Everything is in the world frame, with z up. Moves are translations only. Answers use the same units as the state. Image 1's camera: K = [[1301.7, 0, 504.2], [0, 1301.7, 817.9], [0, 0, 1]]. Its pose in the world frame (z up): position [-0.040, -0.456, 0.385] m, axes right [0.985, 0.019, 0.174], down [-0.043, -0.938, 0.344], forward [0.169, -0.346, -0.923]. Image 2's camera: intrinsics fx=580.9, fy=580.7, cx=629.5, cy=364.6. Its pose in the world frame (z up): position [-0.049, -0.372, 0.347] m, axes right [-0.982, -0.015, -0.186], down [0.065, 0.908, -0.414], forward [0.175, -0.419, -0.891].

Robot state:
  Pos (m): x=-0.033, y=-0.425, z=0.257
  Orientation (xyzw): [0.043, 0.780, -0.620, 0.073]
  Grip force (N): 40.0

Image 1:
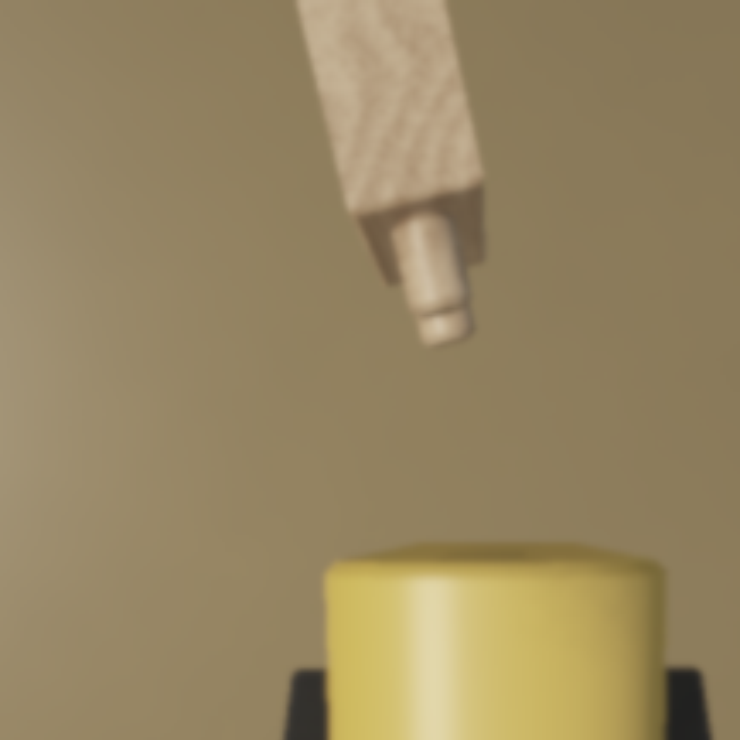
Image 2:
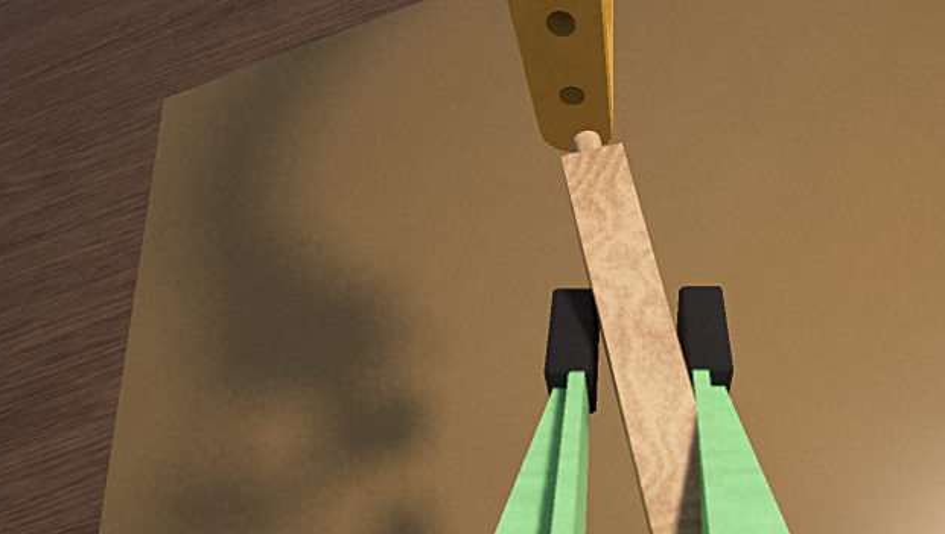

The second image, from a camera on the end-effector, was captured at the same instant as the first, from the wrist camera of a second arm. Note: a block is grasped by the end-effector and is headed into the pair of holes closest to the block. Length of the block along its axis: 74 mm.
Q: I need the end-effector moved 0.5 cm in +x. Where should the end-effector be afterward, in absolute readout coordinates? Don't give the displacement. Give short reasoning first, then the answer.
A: Now at x=-0.033, y=-0.425, z=0.257
Move by x=0.005, y=0.000, z=0.000
x: -0.033 + 0.005 = -0.028
y: -0.425 + 0.000 = -0.425
z: 0.257 + 0.000 = 0.257
Final answer: x=-0.028, y=-0.425, z=0.257
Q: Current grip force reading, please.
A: 40.0 N
